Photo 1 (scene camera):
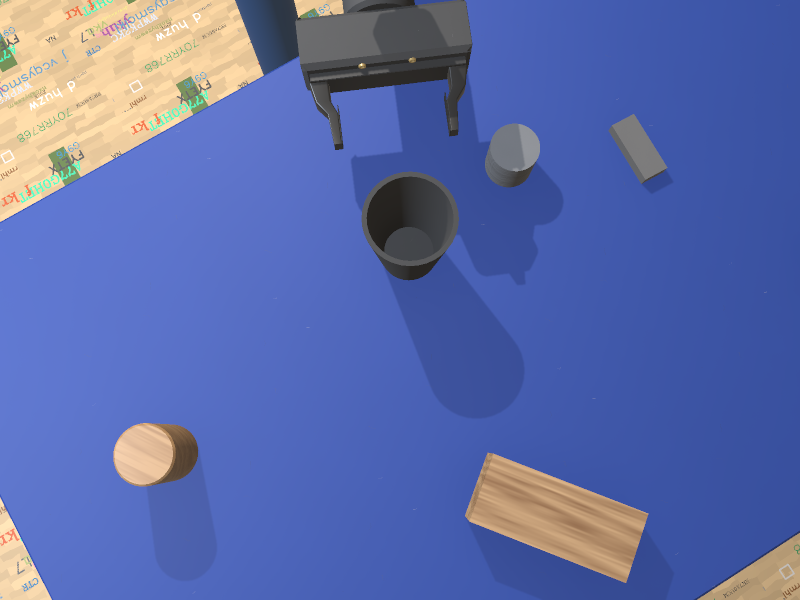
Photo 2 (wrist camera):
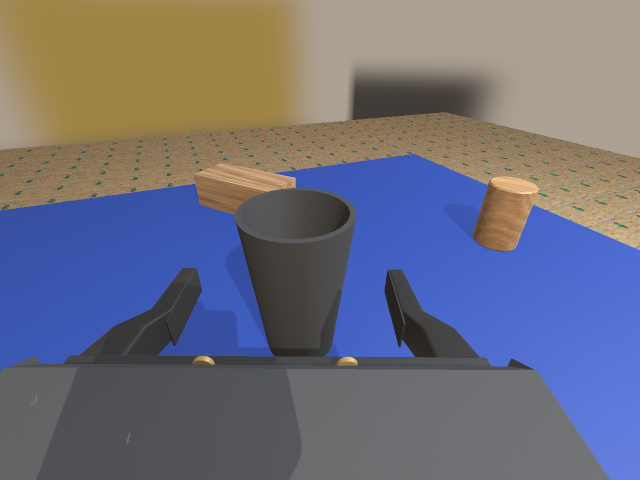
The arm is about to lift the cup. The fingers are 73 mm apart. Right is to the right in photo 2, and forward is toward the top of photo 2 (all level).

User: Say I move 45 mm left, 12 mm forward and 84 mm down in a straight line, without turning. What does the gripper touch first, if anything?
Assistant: The cylinder
